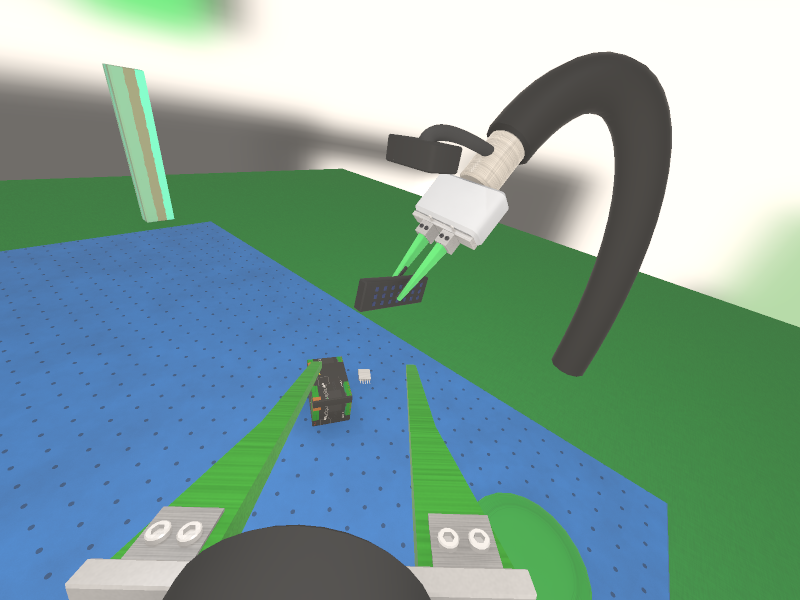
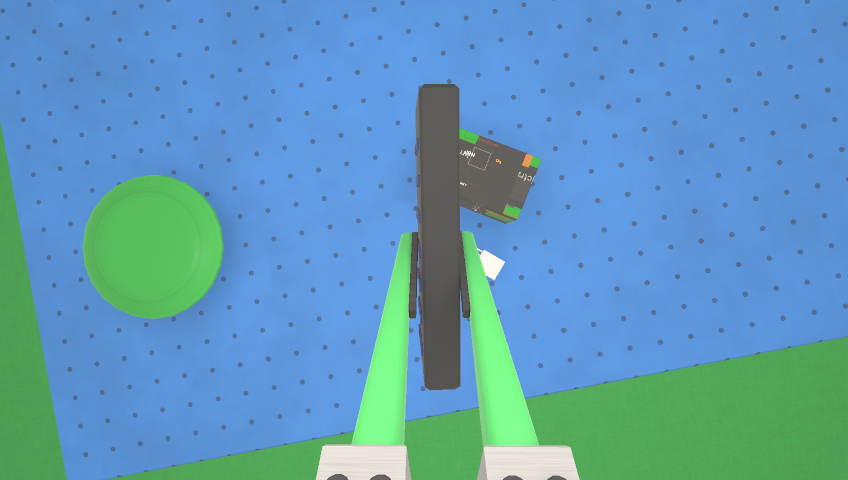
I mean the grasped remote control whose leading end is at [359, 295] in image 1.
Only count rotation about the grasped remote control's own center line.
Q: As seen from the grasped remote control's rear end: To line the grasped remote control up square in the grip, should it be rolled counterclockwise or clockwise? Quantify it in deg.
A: 4.3 degrees counterclockwise

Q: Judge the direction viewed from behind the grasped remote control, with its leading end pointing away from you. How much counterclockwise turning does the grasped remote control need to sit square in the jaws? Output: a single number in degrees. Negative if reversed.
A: 4.3

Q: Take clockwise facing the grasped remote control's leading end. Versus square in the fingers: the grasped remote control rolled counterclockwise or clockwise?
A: counterclockwise

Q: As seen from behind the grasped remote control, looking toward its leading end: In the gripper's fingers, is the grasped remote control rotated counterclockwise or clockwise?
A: clockwise
